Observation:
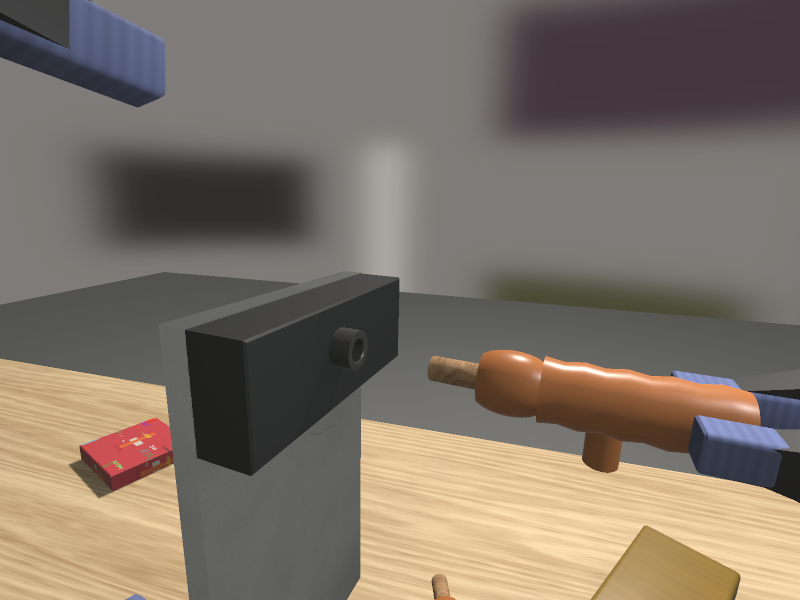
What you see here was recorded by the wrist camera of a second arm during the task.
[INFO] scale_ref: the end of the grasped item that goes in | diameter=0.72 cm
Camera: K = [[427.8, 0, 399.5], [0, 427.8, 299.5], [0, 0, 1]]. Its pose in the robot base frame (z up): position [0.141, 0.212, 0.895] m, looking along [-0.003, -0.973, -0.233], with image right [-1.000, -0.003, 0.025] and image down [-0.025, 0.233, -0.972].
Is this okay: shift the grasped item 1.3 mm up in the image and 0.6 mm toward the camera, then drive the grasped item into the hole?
Yes. It's already straight, so go ahead.
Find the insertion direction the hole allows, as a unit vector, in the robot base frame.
[0.92, -0.38, 0.00]
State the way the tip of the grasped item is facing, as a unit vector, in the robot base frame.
[0.91, -0.41, 0.00]
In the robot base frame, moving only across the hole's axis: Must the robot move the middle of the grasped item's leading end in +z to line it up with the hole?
Yes
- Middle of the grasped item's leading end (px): (431,367)
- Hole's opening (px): (358,350)
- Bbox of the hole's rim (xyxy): [352, 338, 364, 362]
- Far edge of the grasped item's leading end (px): (435,368)
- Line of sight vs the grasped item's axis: 73°
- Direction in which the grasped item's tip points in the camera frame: [-0.91, -0.12, 0.39]
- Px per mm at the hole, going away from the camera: 1.4
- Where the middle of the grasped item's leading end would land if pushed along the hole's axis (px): (358,354)
